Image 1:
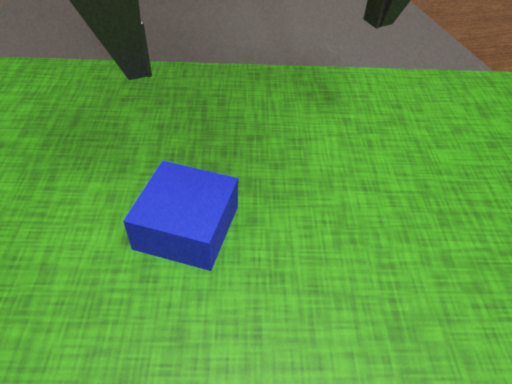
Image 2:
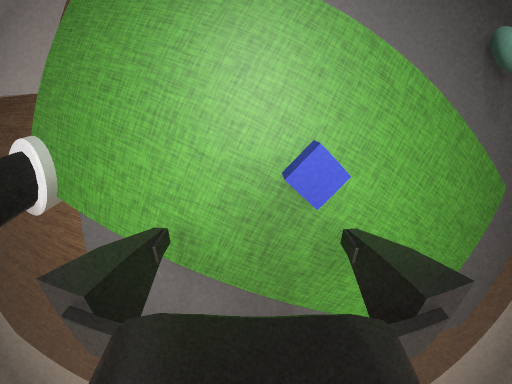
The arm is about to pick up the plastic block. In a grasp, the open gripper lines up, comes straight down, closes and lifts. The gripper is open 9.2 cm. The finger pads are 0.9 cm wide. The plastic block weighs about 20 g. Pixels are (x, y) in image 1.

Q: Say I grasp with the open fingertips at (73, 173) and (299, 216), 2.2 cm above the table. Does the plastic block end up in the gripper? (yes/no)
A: no
